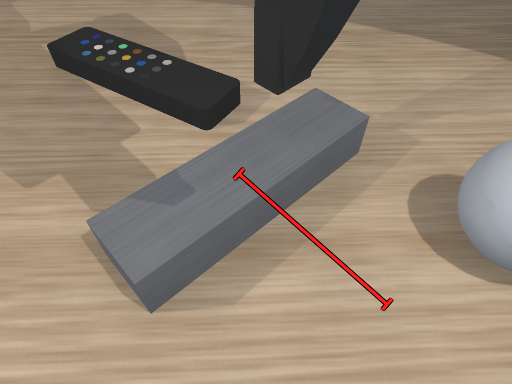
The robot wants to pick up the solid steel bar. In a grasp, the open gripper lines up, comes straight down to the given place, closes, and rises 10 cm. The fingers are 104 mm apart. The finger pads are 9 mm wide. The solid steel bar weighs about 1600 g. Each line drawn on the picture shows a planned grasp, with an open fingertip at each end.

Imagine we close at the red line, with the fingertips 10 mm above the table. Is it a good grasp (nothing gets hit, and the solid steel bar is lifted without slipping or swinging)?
No
